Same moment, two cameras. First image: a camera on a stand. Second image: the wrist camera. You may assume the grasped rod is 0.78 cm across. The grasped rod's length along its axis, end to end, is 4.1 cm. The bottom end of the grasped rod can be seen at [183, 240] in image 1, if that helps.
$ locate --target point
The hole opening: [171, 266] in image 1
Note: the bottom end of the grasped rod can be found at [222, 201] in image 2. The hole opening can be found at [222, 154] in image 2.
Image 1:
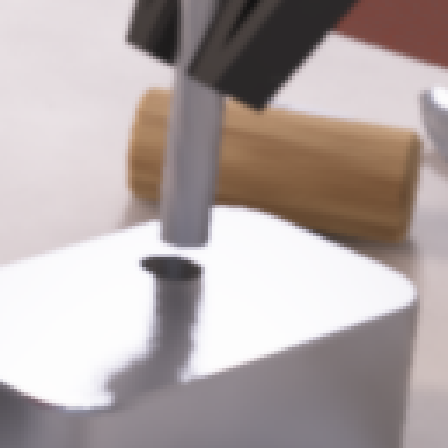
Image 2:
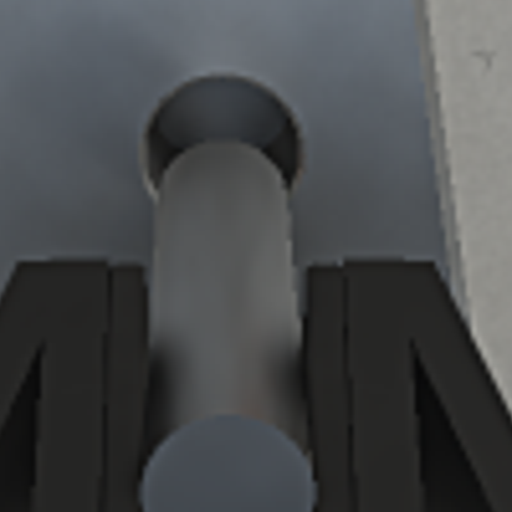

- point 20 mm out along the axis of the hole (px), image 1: [184, 139]
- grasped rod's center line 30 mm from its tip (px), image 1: [203, 47]
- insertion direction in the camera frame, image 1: [-0.05, 0.96, 0.29]
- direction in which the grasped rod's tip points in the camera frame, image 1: [-0.05, 0.96, 0.29]
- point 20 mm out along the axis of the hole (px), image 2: [224, 266]
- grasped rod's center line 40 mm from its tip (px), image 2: [227, 483]
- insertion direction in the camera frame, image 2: [0.00, -0.38, 0.93]
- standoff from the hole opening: 4 mm
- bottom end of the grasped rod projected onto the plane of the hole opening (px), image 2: [221, 181]
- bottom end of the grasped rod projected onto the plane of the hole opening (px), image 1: [181, 265]
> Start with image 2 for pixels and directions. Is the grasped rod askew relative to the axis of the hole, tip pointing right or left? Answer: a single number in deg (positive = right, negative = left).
0
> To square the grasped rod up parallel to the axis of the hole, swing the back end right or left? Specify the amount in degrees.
0 deg
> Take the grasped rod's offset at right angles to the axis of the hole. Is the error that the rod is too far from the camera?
Yes
